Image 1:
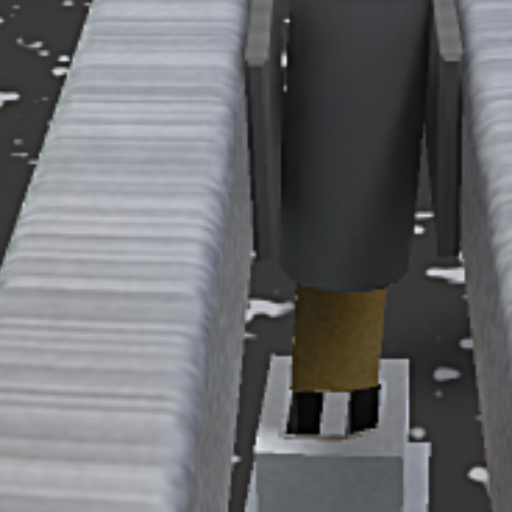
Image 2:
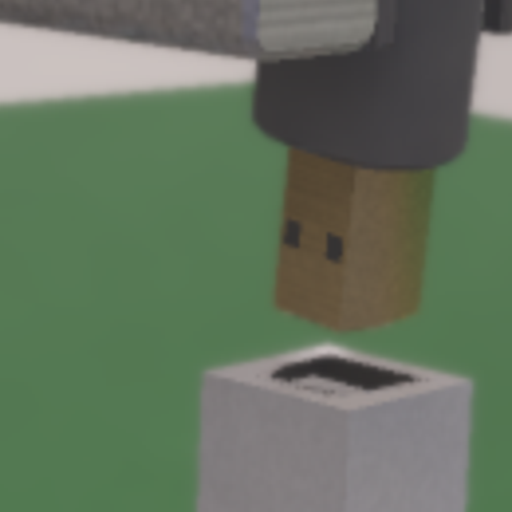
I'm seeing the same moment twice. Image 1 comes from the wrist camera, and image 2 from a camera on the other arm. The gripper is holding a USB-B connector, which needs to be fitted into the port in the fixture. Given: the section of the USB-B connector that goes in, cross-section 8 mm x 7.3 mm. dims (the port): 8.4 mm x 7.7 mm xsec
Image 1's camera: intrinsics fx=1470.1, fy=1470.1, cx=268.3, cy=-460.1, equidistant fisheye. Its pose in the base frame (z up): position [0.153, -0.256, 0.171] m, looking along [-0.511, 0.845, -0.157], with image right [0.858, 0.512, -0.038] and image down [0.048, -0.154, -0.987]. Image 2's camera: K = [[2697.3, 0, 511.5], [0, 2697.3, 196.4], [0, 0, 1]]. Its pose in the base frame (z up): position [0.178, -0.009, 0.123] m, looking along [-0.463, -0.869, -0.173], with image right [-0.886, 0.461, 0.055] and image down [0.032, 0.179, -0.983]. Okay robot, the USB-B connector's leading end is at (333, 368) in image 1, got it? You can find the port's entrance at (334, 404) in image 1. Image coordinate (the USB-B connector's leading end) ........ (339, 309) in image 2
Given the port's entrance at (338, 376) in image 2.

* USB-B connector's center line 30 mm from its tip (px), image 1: (356, 56)
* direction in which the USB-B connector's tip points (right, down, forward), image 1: [-0.05, 1.00, 0.03]
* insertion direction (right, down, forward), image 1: [0.04, 0.99, 0.16]
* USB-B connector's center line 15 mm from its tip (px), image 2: (362, 95)
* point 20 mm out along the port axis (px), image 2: (351, 81)
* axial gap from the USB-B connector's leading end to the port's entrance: 4.6 mm
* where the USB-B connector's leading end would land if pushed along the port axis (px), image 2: (336, 375)
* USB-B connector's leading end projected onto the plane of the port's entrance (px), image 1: (334, 406)
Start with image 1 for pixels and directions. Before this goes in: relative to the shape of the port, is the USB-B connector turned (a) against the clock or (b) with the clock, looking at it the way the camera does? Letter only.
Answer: a
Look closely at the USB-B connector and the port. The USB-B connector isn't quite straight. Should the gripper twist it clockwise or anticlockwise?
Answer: clockwise
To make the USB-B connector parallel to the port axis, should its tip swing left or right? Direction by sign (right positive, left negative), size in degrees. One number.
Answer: 4.6
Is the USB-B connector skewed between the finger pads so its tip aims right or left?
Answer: left
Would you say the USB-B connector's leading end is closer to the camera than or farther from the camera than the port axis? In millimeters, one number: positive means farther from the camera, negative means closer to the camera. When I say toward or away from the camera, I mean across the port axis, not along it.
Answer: -0.2
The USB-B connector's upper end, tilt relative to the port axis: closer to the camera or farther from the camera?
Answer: farther
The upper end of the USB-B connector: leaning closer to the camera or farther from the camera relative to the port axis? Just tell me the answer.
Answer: farther
